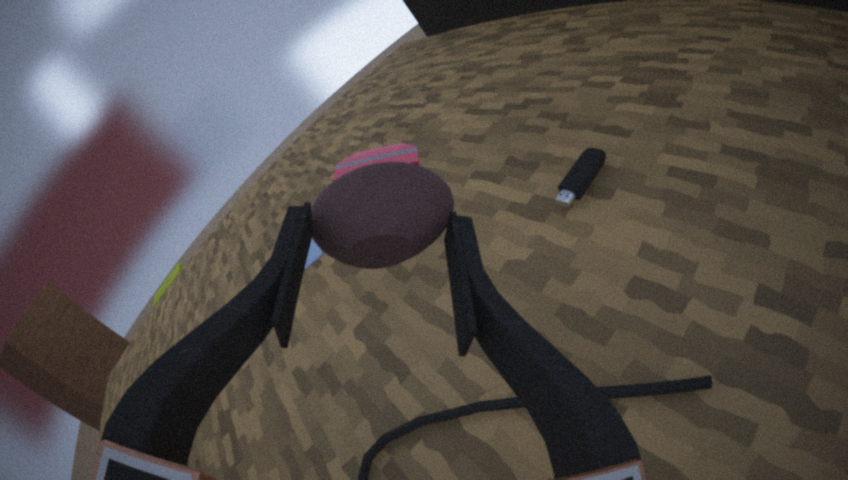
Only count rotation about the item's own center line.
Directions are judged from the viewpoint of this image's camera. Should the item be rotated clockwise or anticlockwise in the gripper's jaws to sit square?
Clockwise
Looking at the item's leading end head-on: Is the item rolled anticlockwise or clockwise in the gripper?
Clockwise
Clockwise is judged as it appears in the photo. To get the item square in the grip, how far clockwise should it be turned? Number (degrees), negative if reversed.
+17.8
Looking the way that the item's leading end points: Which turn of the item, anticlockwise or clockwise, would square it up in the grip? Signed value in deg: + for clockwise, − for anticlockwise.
+17.8
